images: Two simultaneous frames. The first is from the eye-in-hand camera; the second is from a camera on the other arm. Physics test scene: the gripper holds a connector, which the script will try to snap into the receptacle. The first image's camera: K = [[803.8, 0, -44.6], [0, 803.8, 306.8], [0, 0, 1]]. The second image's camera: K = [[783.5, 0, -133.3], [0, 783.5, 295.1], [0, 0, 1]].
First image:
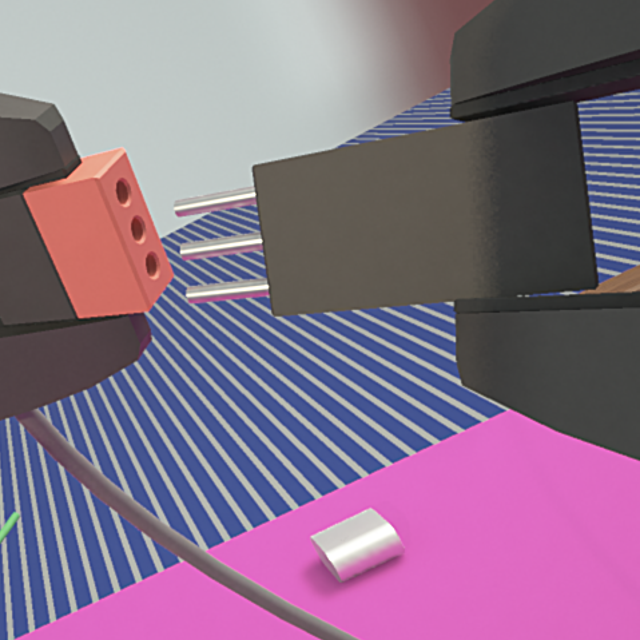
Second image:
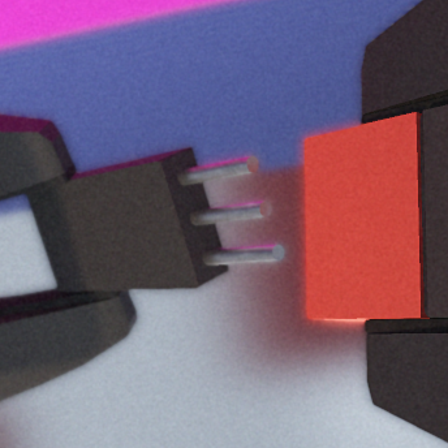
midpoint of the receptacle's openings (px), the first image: (138, 229)
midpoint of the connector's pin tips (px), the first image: (183, 252)
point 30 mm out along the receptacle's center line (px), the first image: (415, 181)
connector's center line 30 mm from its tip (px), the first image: (491, 208)
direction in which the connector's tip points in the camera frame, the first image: [-0.79, 0.10, 0.61]
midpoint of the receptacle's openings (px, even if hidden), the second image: (326, 232)
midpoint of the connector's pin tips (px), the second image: (266, 208)
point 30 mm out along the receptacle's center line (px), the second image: (108, 257)
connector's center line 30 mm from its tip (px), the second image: (85, 230)
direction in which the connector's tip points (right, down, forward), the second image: [0.40, 0.00, -0.92]
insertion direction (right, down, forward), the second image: [0.48, -0.05, -0.88]
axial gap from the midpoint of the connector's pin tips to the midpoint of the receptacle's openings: 5.5 mm
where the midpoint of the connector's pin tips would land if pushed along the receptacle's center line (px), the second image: (316, 201)
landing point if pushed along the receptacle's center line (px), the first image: (141, 258)
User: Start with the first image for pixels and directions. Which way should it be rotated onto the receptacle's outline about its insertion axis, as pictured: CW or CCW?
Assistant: CCW
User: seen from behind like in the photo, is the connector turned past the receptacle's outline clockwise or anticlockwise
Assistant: clockwise
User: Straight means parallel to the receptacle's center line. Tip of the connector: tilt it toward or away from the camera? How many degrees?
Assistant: Away, 6°
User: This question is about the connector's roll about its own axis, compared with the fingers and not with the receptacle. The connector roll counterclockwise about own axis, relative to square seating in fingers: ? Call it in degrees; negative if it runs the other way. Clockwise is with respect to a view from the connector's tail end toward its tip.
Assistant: 10
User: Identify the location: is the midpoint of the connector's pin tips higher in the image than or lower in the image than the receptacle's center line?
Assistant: lower
